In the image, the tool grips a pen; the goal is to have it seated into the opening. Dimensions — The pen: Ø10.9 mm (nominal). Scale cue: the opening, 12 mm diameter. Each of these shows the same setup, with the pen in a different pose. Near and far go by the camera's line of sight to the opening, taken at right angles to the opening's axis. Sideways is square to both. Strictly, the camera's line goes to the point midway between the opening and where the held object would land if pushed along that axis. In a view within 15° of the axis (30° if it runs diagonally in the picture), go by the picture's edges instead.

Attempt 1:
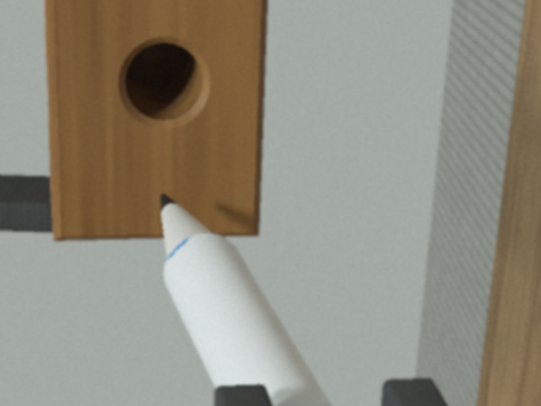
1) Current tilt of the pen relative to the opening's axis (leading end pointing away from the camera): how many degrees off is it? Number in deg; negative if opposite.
-6
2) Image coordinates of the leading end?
(163, 196)
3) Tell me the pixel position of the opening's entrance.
(164, 83)
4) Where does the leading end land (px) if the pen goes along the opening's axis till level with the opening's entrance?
(157, 176)

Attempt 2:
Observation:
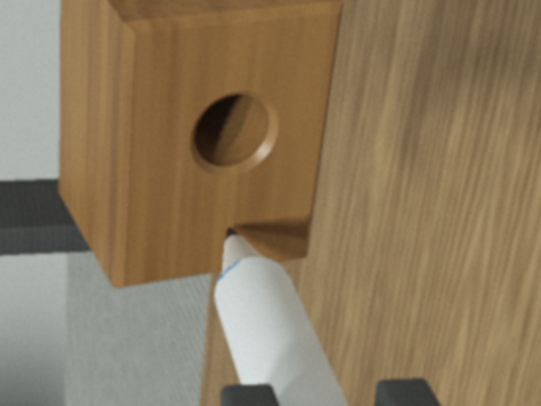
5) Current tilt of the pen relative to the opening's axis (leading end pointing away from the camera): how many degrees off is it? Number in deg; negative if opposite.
20
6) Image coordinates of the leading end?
(229, 230)
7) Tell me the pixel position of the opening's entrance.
(234, 134)
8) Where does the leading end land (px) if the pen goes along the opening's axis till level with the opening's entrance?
(224, 223)

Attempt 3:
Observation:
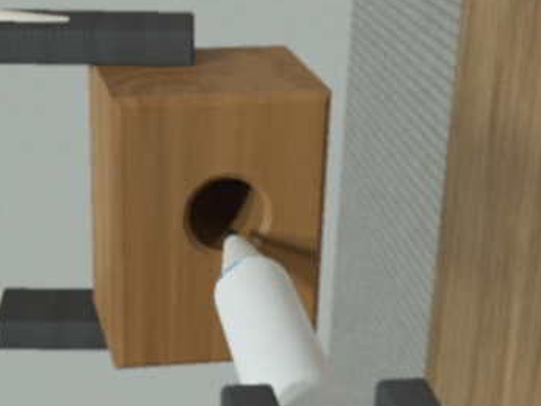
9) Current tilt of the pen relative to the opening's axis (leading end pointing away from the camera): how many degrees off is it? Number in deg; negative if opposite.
2
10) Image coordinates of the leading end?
(229, 230)
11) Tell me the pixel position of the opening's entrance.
(227, 217)
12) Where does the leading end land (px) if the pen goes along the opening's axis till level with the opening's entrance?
(227, 227)

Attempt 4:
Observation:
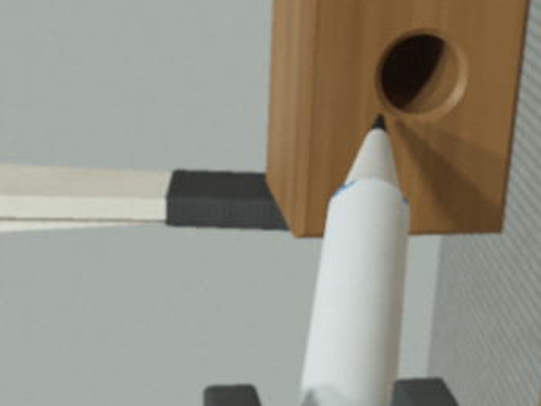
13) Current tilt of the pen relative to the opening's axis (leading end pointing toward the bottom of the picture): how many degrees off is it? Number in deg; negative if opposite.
-14
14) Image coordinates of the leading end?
(380, 117)
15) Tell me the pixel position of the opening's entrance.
(421, 76)
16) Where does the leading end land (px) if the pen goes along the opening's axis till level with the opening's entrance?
(373, 109)

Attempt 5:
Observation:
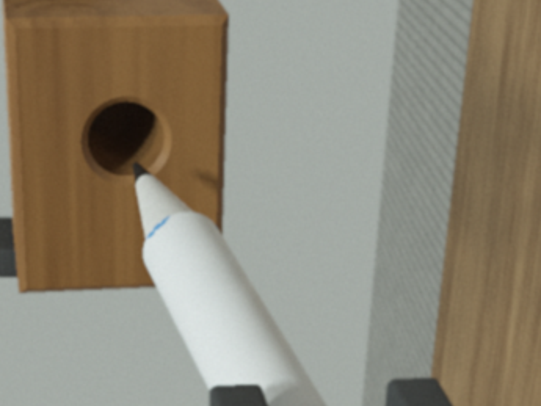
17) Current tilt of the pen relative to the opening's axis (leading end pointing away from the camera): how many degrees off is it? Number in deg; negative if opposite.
-9
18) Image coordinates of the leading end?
(135, 165)
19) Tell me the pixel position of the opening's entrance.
(126, 141)
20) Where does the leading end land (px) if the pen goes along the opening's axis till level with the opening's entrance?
(128, 141)
